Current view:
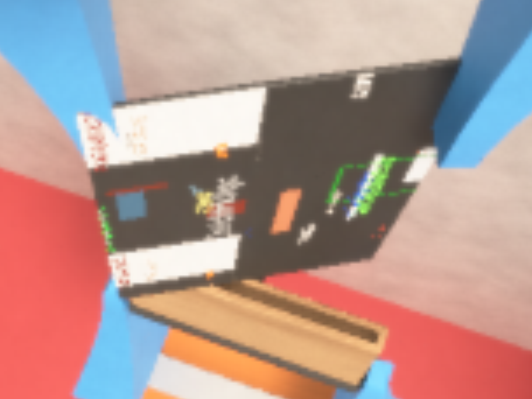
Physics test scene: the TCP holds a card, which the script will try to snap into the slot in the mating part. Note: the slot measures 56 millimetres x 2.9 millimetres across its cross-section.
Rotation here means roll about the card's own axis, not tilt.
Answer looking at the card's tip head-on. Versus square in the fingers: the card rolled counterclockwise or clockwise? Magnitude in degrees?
10 degrees clockwise
